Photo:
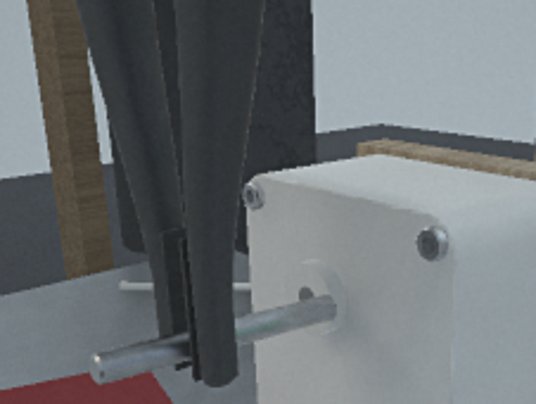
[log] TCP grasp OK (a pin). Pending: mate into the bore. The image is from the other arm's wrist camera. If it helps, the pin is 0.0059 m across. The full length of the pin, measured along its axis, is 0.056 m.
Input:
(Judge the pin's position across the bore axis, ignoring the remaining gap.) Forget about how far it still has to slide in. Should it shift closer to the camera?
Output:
No

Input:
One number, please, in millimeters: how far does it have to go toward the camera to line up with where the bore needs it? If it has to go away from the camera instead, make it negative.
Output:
-8.1 mm

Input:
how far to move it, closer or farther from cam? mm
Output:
farther, 8.1 mm

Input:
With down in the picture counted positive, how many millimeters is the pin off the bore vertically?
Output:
3.1 mm

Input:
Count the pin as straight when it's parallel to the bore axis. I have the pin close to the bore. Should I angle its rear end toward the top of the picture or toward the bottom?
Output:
Bottom
